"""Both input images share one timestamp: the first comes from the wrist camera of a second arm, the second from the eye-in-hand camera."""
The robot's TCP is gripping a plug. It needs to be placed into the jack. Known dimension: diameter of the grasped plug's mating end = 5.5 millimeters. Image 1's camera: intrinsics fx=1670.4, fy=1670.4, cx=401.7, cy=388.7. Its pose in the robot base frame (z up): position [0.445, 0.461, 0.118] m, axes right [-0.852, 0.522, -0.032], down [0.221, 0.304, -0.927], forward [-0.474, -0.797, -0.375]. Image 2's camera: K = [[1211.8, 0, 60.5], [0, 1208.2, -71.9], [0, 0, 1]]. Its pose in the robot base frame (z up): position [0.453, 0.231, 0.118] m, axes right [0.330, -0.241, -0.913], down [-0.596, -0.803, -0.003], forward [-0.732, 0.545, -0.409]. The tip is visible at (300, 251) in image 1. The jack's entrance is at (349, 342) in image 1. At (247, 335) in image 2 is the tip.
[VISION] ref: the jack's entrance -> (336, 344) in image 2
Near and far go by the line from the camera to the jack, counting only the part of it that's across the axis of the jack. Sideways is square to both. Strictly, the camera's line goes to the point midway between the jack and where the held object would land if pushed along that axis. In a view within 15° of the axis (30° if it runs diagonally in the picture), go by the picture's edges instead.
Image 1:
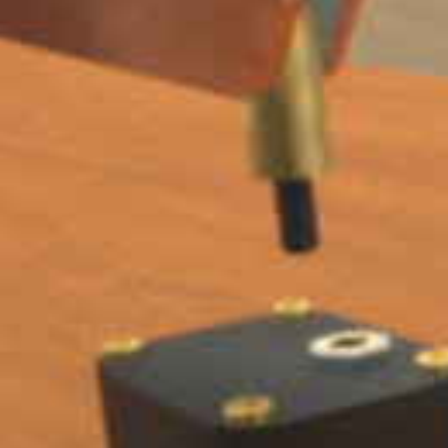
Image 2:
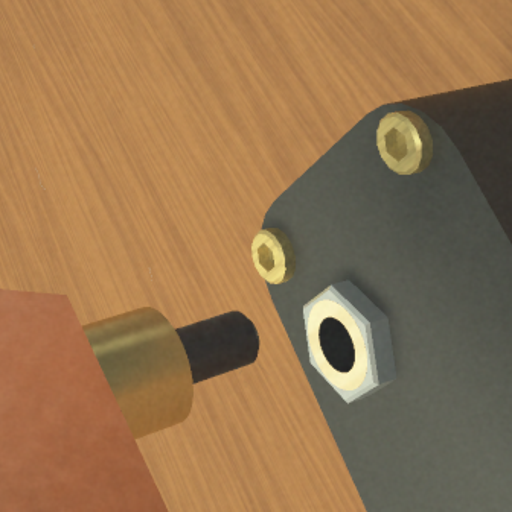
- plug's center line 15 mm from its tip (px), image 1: (288, 145)
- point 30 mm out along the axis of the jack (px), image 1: (328, 138)
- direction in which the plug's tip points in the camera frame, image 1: [0.10, 0.96, 0.26]
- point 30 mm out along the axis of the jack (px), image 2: (108, 416)
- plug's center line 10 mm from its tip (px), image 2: (168, 361)
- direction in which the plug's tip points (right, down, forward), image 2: [0.87, -0.11, 0.48]
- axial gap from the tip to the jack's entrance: 15.3 mm
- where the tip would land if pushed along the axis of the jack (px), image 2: (360, 301)
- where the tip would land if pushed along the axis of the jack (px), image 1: (312, 356)
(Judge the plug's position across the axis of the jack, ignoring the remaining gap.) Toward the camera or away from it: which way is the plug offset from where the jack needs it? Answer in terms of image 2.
Toward
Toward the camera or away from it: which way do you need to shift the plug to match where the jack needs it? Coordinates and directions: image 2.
Away
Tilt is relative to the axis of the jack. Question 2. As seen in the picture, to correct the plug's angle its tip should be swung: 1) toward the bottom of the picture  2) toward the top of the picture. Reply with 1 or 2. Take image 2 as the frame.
1
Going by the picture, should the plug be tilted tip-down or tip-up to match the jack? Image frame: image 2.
tip-down
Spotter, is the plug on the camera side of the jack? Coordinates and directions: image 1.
Yes
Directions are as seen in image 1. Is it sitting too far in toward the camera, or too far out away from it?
Too far in toward the camera
